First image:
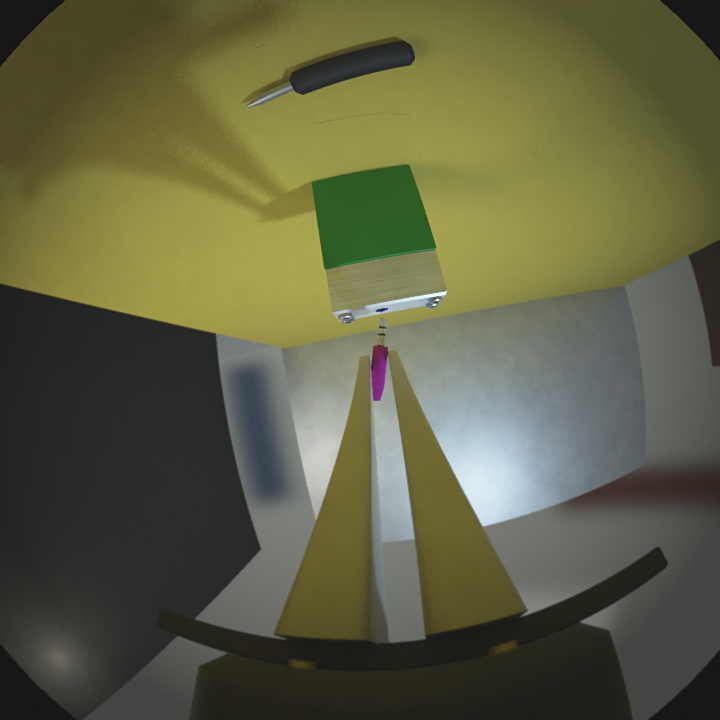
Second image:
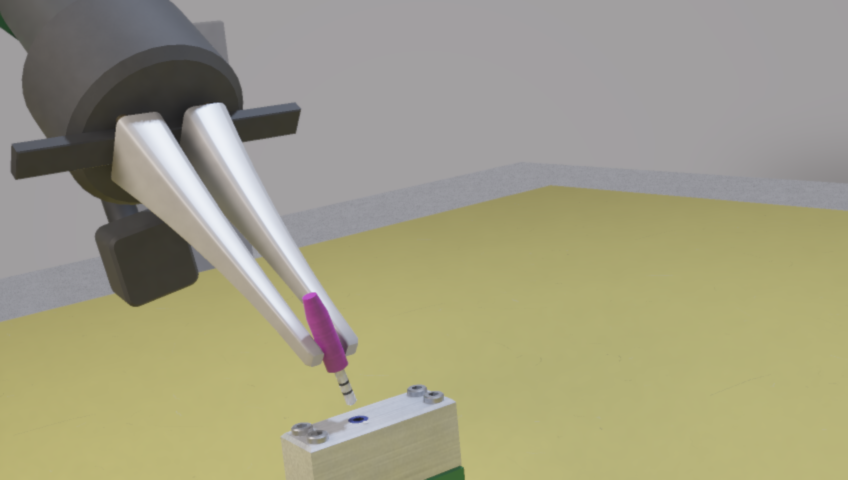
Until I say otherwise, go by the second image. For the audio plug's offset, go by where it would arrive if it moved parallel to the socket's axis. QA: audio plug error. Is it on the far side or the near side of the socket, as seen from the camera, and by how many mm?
Far side, 2 mm
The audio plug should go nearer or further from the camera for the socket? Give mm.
Nearer, 2 mm.
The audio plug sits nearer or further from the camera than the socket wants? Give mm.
Further, 2 mm.
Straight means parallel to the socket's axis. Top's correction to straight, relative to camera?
8° away from the camera.
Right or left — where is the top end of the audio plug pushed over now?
It is pushed over to the left.
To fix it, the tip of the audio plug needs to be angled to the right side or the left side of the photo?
It needs to be angled to the left side.
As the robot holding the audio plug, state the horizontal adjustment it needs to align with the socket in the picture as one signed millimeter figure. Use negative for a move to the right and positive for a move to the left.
-1 mm
